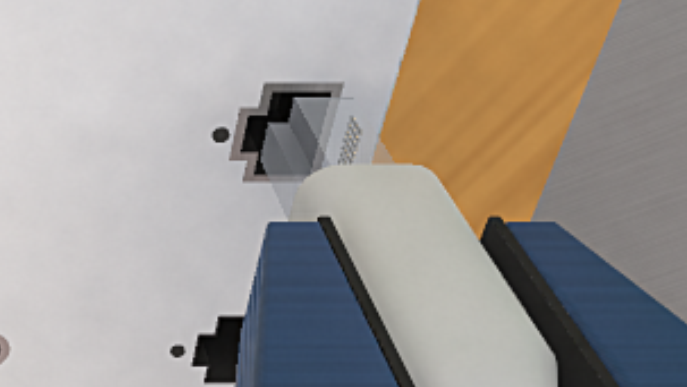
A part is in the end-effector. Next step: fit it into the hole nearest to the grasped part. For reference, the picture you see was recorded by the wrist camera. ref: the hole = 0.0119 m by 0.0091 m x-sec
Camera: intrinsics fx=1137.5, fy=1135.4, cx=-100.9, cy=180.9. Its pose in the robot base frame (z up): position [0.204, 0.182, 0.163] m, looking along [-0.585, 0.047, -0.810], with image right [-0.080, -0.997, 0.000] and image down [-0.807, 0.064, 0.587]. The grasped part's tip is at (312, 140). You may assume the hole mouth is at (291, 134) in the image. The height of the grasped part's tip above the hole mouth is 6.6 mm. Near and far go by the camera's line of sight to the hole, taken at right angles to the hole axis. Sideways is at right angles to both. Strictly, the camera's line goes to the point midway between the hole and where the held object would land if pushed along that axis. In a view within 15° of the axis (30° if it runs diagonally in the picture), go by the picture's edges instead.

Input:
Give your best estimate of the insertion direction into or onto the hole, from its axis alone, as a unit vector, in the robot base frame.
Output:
[0.00, 0.00, -1.00]
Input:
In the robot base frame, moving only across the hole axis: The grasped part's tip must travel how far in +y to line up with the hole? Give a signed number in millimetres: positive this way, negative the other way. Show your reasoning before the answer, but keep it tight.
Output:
Move right ≈ -1.8 mm, along [0.47, -0.88, 0.00]
Move away from the camera ≈ 3.1 mm, along [-0.88, -0.47, 0.00]
y: -1.8 × -0.88 + 3.1 × -0.47 = 0.1 mm
Answer: +0.1
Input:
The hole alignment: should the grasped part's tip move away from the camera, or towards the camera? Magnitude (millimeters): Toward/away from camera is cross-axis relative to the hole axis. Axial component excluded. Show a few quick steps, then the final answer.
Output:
Tip at (312, 140), hole at (291, 134)
Gap along the axis ≈ 6.6 mm
Pushed straight in, it lands at (296, 109)
Its miss has a component of 20.7 px towards the camera
Scale that way ≈ 6.73 px/mm
Offset = 20.7 / 6.73 = 3.1 mm
Answer: Away, 3.1 mm
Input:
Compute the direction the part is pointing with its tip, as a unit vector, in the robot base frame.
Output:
[0.00, 0.00, -1.00]
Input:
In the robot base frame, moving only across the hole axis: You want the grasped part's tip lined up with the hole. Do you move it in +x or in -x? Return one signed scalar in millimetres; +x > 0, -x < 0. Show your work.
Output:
Move right ≈ -1.8 mm, along [0.47, -0.88, 0.00]
Move away from the camera ≈ 3.1 mm, along [-0.88, -0.47, 0.00]
x: -1.8 × 0.47 + 3.1 × -0.88 = -3.6 mm
Answer: -3.6
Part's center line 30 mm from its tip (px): (409, 322)
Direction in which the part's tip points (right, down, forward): [0.00, -0.59, 0.81]
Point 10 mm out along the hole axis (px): (316, 183)
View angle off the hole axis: 38°
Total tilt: 0°
